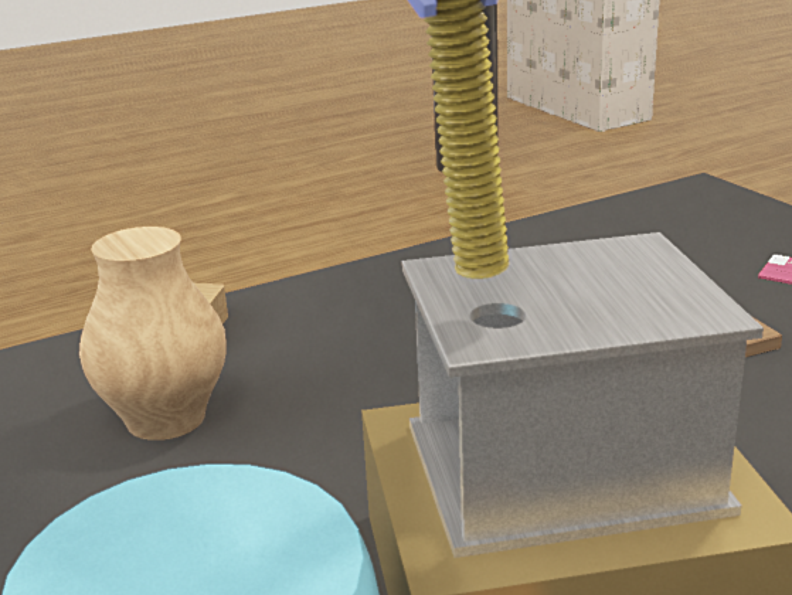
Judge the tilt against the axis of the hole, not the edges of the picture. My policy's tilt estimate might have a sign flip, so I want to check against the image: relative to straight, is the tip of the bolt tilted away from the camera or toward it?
The tip is tilted away from the camera.
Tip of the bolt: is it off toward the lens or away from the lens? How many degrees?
Away from the lens, 2°
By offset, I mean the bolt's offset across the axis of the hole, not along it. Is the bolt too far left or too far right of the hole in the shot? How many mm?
Left, 4 mm
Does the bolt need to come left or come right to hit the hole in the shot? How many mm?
Right, 4 mm
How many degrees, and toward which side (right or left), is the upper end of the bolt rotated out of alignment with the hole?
5° to the left
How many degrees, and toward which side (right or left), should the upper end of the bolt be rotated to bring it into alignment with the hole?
5° to the right
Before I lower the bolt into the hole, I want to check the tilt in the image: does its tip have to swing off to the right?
No
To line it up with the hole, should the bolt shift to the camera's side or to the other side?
the other side
